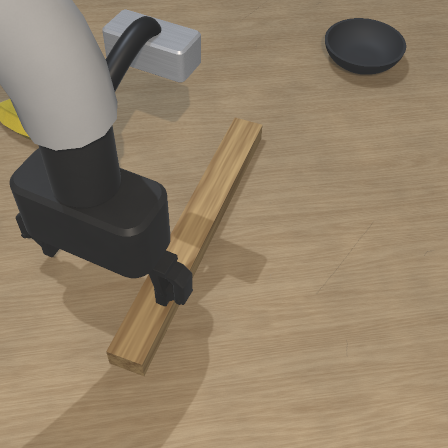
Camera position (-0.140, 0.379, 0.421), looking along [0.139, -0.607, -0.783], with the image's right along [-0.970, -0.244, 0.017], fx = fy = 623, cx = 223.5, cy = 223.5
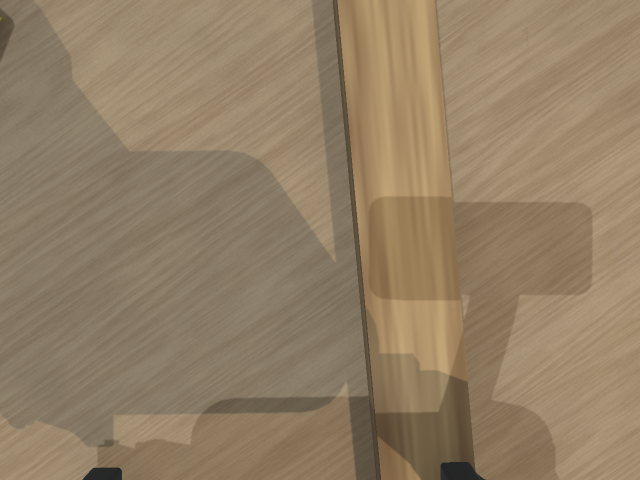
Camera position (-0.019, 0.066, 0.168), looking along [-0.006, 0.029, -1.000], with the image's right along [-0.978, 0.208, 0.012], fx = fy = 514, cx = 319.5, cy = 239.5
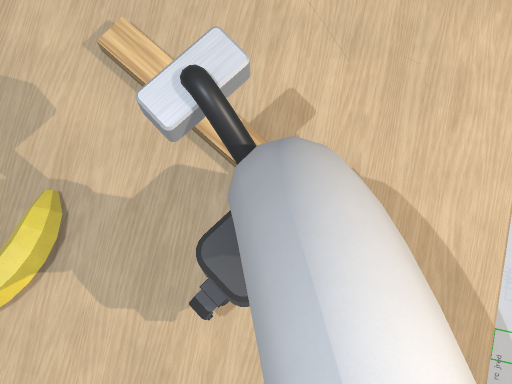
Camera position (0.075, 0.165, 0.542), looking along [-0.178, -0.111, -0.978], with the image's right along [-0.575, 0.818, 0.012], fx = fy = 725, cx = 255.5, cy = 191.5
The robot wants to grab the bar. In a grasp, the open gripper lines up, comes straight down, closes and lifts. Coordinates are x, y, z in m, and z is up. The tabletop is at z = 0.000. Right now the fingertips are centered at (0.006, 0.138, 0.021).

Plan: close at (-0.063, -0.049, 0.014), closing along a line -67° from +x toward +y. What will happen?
It slips out as the fingers close.
